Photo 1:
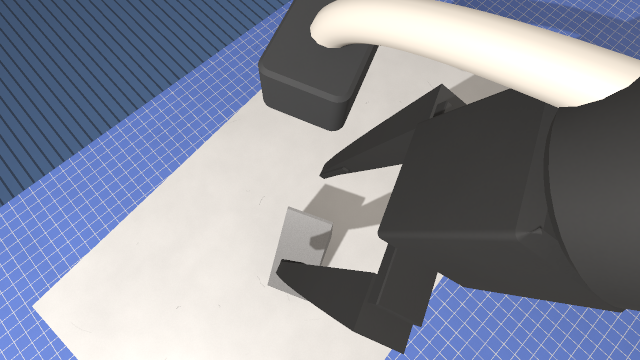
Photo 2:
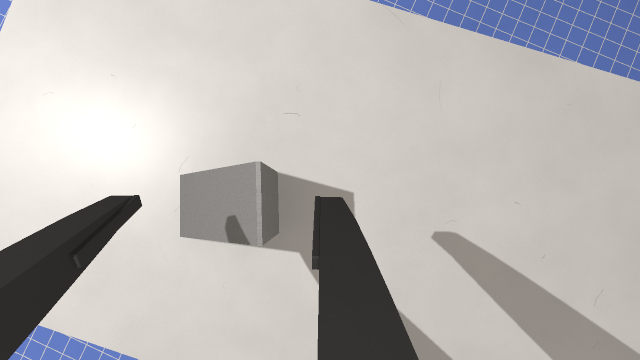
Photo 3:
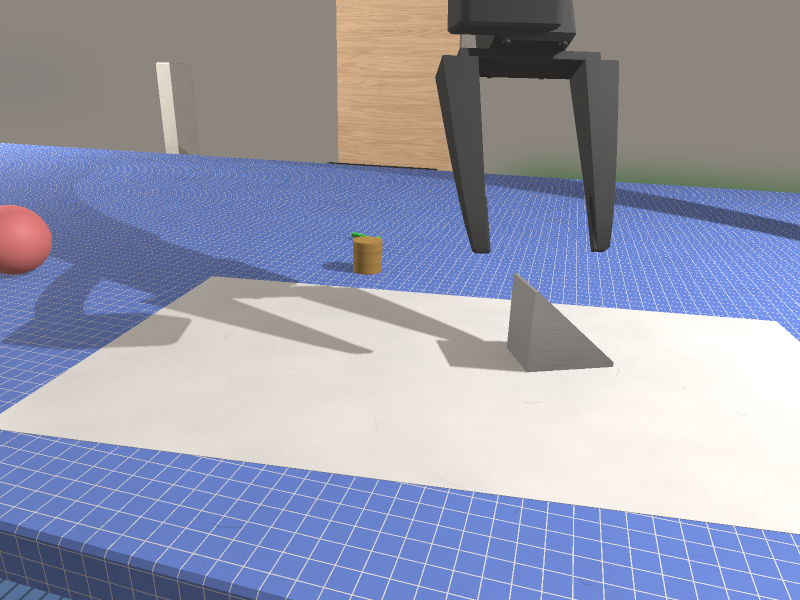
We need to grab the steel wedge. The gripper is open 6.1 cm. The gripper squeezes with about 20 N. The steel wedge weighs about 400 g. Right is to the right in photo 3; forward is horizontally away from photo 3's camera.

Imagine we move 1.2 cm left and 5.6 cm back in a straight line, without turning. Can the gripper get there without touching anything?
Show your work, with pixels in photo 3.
Path of the gripper's tip: [541, 251] to [543, 283]
Height above the table: 6.8 cm to 6.8 cm
Nothing is in the way.
Answer: Yes
